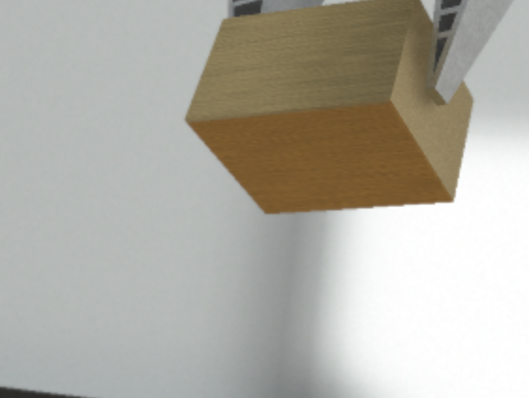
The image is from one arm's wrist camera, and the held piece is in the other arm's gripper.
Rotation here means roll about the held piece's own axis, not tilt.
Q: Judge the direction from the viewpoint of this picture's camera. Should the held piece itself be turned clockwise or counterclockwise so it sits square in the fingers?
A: Counterclockwise

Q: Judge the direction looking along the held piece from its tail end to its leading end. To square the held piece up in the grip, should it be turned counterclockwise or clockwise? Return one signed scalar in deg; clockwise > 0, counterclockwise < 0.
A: 7.9

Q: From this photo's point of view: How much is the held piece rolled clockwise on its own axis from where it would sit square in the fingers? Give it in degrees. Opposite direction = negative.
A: 7.9
